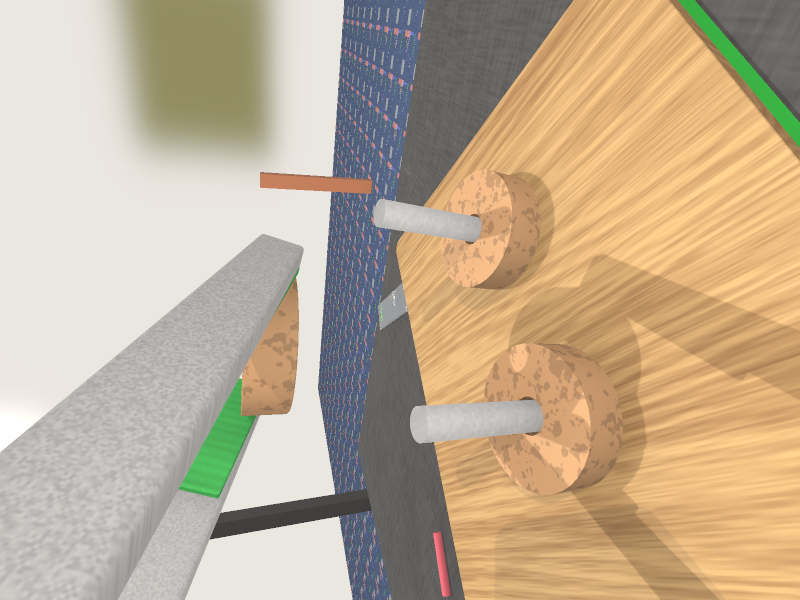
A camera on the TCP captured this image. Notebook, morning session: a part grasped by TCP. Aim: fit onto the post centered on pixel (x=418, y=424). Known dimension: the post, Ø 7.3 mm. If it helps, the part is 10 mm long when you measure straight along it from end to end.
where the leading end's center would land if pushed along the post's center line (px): (367, 342)
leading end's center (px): (289, 341)
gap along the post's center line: 20.5 mm
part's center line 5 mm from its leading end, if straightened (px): (268, 340)
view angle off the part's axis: 83.8°
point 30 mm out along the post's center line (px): (266, 436)
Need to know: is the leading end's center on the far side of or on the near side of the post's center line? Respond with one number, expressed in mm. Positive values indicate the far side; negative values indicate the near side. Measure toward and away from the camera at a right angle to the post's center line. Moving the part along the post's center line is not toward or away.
25.9
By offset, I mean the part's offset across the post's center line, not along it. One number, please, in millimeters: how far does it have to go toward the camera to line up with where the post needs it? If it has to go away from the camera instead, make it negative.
+25.9 mm
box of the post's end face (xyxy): [409, 406, 427, 443]
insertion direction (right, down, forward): [0.89, 0.07, 0.46]
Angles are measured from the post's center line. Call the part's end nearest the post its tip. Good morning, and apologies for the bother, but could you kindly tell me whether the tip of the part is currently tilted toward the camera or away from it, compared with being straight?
Toward
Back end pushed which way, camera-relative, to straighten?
Toward the camera.
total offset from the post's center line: 31.9 mm
